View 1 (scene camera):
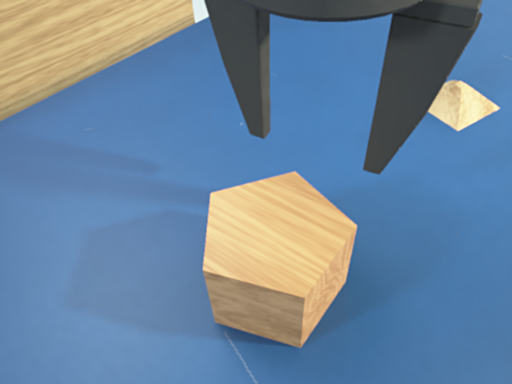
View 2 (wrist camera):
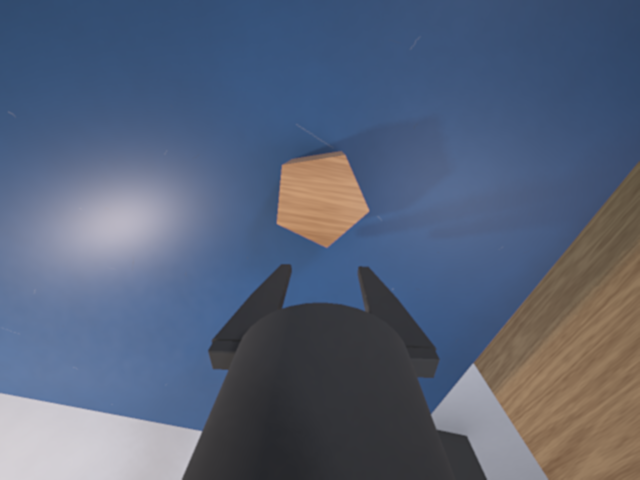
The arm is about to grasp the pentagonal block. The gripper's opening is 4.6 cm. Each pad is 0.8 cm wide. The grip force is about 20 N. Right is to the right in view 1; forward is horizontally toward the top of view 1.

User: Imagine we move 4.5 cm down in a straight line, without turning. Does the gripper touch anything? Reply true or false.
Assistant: true
